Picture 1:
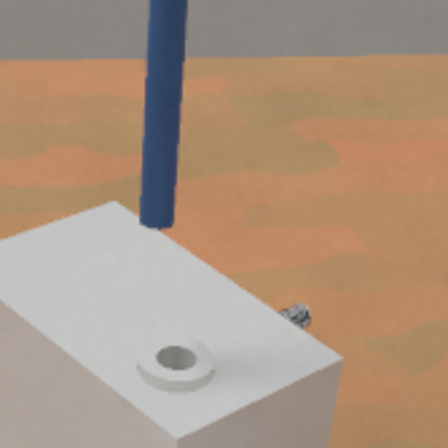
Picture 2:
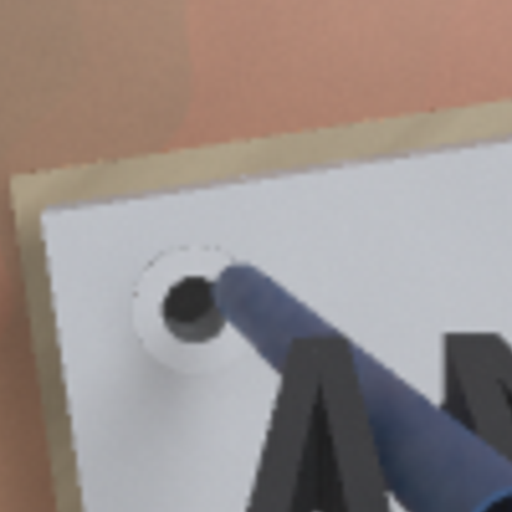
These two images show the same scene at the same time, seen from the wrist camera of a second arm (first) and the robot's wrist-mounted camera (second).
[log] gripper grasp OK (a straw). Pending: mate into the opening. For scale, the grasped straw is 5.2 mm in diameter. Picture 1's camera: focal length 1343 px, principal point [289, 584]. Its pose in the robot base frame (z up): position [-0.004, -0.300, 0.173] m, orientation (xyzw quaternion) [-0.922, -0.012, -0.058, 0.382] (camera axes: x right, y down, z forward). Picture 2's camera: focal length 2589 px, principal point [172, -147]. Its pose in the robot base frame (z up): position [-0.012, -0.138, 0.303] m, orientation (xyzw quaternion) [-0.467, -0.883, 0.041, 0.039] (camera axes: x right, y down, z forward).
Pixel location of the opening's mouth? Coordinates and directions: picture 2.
[195, 310]
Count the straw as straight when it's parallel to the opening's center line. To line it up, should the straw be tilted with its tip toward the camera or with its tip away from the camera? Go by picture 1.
Tilt it 3° with its tip away from the camera.
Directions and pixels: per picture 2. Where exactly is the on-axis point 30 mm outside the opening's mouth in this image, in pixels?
[208, 332]
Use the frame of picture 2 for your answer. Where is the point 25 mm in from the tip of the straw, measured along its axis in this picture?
[272, 320]
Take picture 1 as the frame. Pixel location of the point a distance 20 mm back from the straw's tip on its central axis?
[163, 89]
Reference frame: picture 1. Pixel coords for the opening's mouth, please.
[176, 358]
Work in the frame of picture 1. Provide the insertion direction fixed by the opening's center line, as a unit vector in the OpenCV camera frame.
[-0.12, 0.70, 0.70]
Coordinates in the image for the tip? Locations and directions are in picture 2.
[241, 292]
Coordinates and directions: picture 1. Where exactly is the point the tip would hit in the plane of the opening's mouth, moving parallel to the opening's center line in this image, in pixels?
[149, 352]
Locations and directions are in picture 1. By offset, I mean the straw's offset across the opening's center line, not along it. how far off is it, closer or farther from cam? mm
farther, 1.0 mm
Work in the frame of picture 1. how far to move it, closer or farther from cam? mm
closer, 1.0 mm
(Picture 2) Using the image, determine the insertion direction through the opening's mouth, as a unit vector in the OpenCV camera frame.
[-0.03, 0.11, 0.99]
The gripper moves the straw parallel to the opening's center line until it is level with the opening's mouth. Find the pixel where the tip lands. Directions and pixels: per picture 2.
[228, 278]
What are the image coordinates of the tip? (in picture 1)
[156, 221]
